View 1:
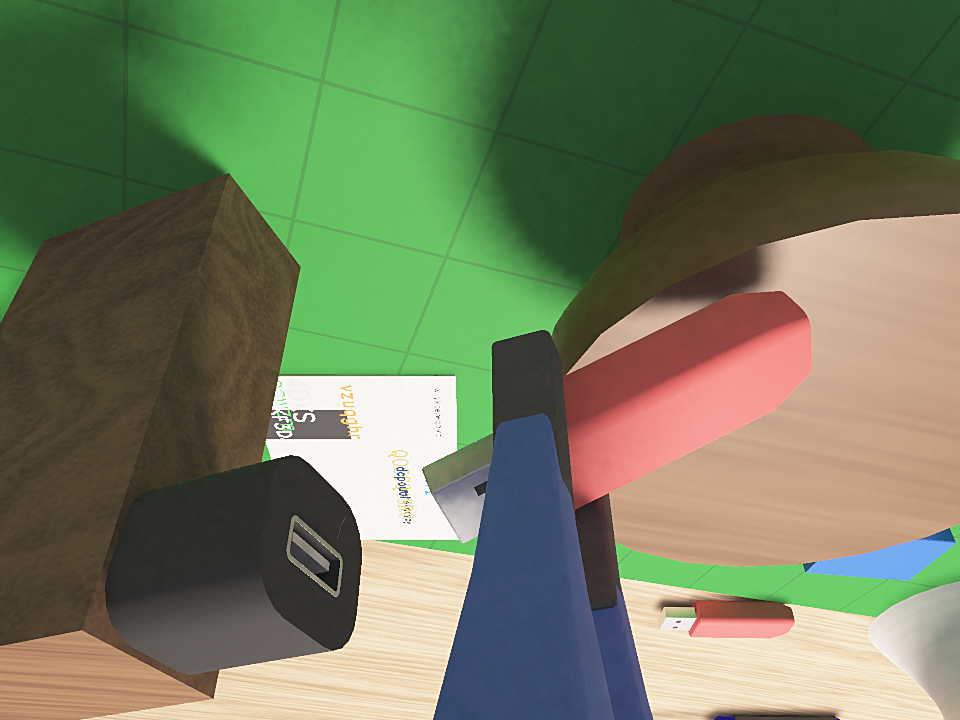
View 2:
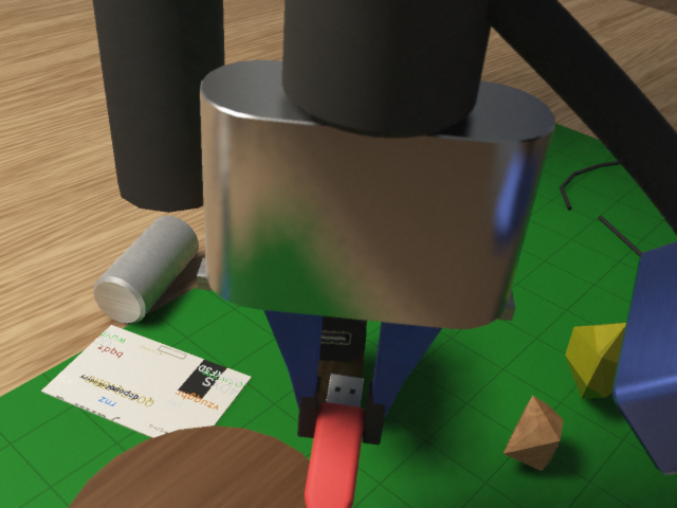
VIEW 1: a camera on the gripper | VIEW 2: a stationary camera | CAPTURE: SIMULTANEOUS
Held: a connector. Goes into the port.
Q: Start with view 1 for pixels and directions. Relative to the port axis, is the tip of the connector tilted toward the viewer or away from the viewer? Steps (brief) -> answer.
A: If it were straight, the connector would be seen about 69° from end-on
It's seen about 85° from end-on
Its rear end leans 85 - 69 = 16° away from the viewer, so its tip points toward the viewer
Answer: Toward
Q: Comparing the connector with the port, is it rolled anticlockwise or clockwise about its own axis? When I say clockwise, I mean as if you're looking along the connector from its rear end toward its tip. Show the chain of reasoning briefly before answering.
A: Across its tip, its midline runs from [436, 494] to [447, 520]
Matched to the port, that would run from [436, 493] to [447, 521]
So it's rolled about 2° clockwise
Answer: Clockwise
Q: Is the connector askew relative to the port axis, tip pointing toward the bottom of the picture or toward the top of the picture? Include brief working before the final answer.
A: Tip at [441, 507]
30 mm back along its center line: [656, 401]
If it were straight, that would be at [682, 455]
The difference has a component of 62.4 px toward the top of the picture
At about 8.38 px/mm, that's 62.4 / 8.38 = 7.4 mm
Its rear end leans asin(7.4 / 30) = 14° that way, so its tip points toward the bottom of the picture
Answer: Down
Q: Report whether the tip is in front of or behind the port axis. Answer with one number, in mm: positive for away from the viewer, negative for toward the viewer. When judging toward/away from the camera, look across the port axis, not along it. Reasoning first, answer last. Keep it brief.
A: View 1: tip at [441, 507], port at [315, 557]
View 2: tip at [346, 378], port at [333, 337]
Let g be the gap along the axis, d the offset away from view 1's camera, and s the offset downward in view 1
s ≈ -3.0 mm
In view 1 it looks 16.0 mm out along the axis: 0.87 g + 0.5 d + 0.01 s = 16.0
In view 2 it looks 5.9 mm across the axis (right is positive): -0.84 d - 0.54 s = 5.9
Solving: g = 21.4 mm, d = -5.1 mm
Answer: -5.1
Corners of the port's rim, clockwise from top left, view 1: [294, 519], [340, 559], [336, 592], [288, 553]
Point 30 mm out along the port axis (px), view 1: [522, 514]
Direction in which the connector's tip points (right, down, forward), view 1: [-0.90, 0.44, -0.04]
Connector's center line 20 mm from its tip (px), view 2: [339, 431]
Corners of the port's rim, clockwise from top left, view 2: [316, 331], [349, 333], [349, 343], [316, 341]
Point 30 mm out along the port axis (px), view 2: [329, 395]
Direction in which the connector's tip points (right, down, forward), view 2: [0.14, -0.83, 0.55]
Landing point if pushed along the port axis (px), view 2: [348, 338]
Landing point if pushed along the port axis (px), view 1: [292, 539]
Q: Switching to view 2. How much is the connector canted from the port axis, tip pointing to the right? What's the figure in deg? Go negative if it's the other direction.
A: 6
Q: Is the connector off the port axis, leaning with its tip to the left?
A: No
